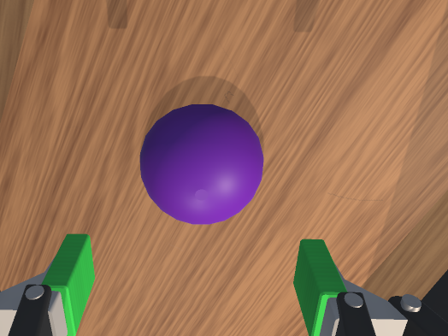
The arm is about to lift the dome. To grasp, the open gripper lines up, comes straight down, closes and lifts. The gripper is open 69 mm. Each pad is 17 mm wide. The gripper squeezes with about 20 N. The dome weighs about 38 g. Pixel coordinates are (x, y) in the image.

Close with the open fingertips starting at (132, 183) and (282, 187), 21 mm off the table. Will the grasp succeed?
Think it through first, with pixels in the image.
Way in: clear.
The fingers overlap it by 10 mm from their tips.
They meet a corner or a slope.
That's too steep for friction to hold.
Answer: No
